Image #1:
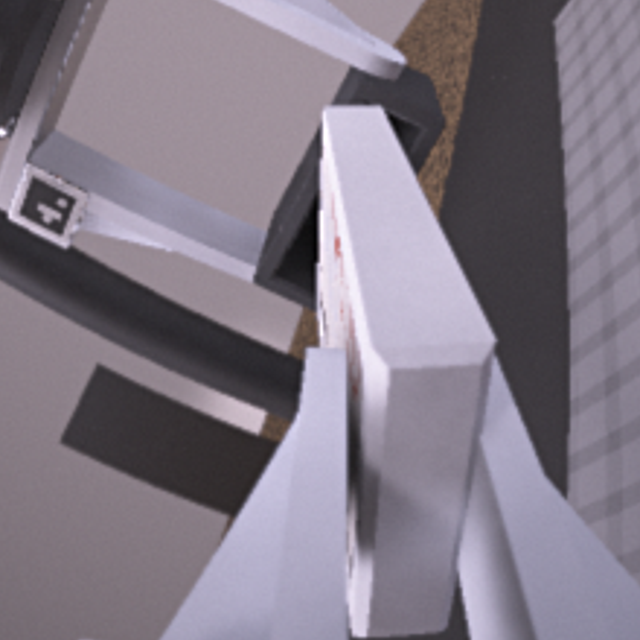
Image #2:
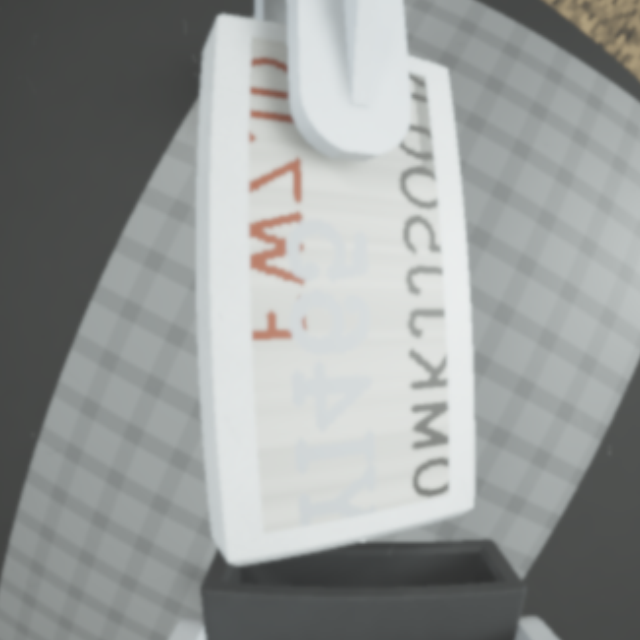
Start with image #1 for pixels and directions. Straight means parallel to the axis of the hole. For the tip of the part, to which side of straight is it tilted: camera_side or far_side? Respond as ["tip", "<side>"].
["tip", "far_side"]
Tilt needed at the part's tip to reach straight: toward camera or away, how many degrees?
Toward, 2°
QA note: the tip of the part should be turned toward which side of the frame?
Right
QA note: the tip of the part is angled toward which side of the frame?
Left
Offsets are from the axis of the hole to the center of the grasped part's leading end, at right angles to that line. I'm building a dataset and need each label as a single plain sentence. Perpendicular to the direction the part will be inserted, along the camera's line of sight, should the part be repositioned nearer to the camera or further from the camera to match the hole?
It should be repositioned further from the camera.
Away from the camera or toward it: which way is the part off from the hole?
toward
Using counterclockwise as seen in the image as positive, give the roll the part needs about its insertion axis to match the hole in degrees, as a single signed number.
-25
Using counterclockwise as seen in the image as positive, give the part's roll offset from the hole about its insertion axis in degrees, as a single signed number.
25
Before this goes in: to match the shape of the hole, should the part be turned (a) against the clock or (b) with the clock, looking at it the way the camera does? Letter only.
b
